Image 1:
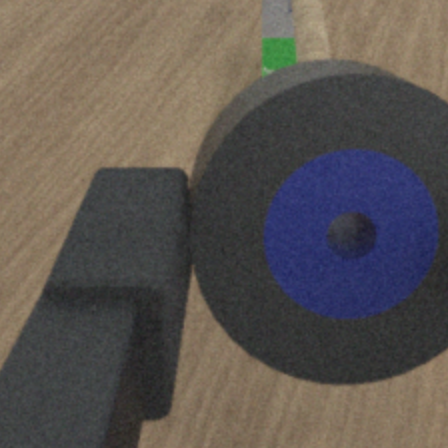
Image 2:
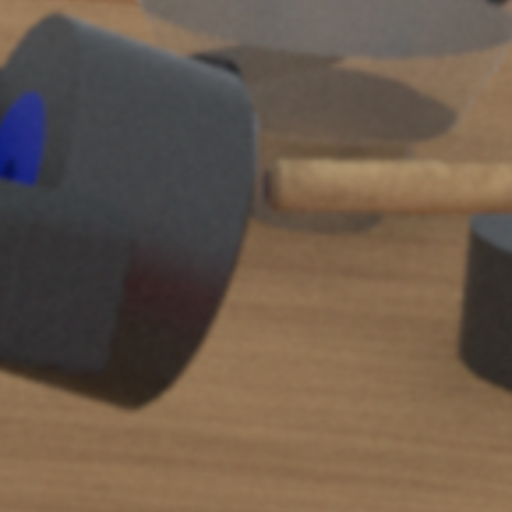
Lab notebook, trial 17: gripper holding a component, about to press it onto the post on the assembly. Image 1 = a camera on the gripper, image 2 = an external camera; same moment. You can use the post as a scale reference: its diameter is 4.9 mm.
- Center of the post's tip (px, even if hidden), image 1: x=323, y=124
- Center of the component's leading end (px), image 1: x=327, y=197
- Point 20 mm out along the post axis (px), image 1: x=334, y=206
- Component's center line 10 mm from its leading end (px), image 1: x=339, y=216
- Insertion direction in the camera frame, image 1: [-0.01, -0.55, 0.83]
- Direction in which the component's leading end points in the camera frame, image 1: [-0.07, -0.26, 0.96]
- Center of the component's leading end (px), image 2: x=182, y=244
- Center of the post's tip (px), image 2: x=266, y=185
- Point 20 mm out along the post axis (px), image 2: x=63, y=182
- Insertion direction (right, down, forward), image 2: [0.97, -0.02, 0.22]
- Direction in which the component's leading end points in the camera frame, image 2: [0.89, 0.25, 0.39]
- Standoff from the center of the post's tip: 8 mm
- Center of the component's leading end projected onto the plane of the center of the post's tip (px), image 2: x=262, y=245
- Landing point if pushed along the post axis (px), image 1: x=323, y=165
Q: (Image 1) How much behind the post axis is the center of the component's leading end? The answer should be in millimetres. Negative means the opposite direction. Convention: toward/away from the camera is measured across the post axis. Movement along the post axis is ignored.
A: 6
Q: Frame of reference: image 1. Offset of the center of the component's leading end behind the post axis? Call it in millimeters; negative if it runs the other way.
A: 6
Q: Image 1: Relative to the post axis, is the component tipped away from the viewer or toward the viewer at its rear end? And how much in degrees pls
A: 18° toward
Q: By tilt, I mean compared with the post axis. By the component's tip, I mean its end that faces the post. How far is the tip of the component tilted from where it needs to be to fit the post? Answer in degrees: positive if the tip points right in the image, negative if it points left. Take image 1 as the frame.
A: -6°
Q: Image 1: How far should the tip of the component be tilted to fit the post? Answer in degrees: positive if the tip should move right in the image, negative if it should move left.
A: +6°
